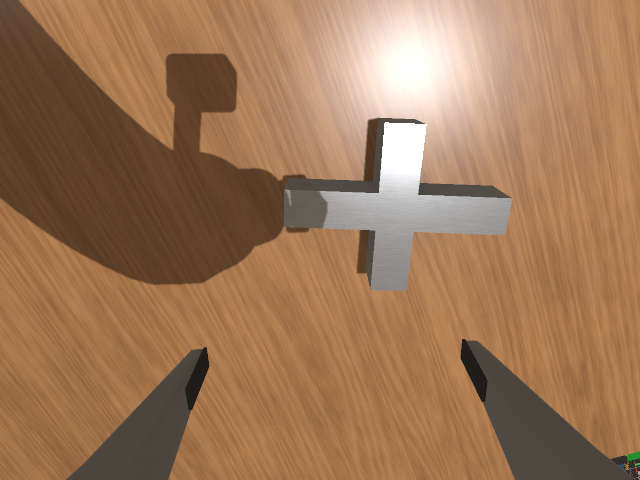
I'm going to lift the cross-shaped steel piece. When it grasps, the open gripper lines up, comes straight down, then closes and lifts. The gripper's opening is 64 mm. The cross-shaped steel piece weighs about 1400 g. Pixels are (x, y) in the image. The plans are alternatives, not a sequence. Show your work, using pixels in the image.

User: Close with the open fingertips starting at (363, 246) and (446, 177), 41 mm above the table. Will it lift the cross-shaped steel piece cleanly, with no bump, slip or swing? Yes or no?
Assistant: Way in: clear.
Between the pads: nothing. They close 7 mm short of it.
Answer: No

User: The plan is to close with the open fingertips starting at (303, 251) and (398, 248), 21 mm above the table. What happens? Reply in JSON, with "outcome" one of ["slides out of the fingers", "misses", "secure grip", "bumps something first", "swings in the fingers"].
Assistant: Way in: a finger hits the cross-shaped steel piece at (402, 259).
Answer: {"outcome": "bumps something first"}
